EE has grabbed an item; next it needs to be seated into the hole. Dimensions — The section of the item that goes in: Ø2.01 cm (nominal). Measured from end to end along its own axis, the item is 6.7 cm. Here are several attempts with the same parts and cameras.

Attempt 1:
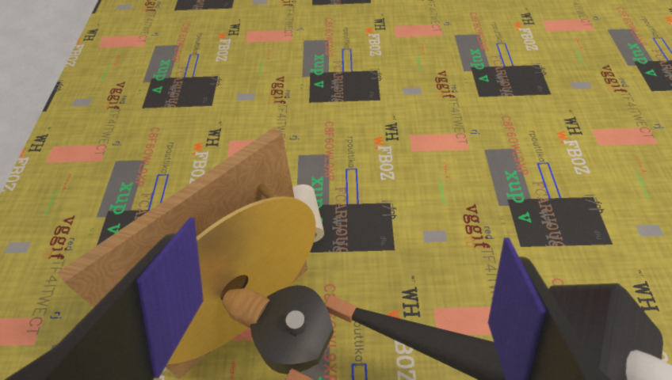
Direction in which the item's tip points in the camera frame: [-0.90, -0.34, 0.28]

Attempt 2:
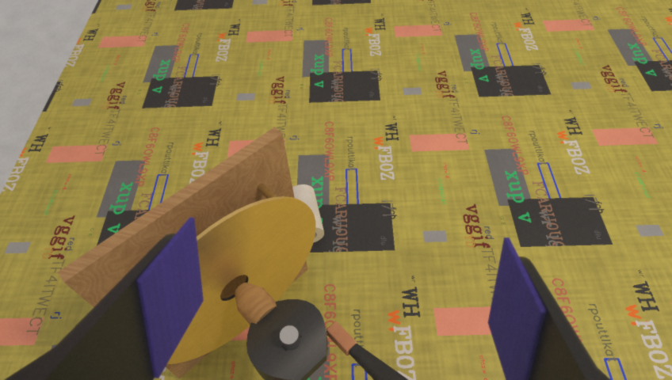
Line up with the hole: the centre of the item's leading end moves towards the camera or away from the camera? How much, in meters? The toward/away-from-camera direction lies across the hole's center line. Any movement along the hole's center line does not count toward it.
Towards, 0.0026 m
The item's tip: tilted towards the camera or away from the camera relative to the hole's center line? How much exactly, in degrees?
0 deg
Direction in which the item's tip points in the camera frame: [-0.69, -0.57, 0.44]
